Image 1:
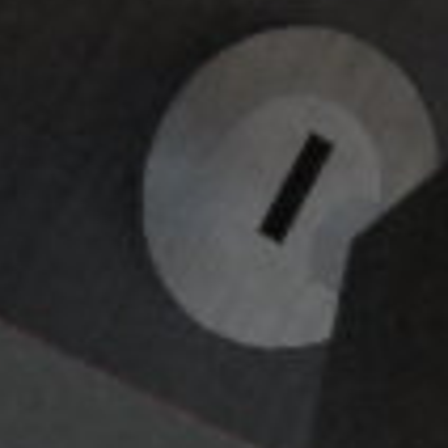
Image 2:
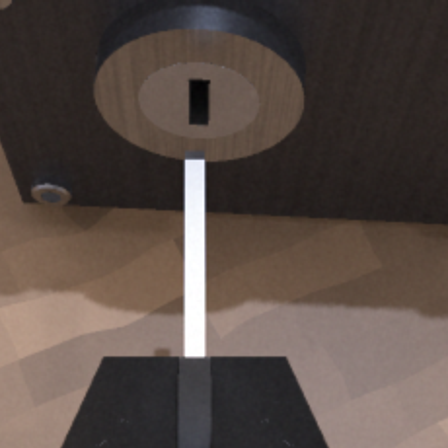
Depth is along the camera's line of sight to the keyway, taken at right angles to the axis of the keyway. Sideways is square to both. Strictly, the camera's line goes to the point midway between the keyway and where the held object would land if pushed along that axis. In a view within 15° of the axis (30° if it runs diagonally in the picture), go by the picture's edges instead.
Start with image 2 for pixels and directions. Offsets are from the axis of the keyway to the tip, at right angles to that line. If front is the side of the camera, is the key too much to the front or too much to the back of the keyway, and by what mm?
Too much to the front, 2.0 mm.

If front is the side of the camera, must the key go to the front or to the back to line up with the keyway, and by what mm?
To the back, 2.0 mm.

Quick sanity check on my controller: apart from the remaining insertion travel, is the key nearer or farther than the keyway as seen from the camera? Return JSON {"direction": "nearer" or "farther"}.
{"direction": "nearer"}

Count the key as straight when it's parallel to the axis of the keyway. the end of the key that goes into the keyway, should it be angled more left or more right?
right

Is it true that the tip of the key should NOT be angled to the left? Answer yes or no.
yes
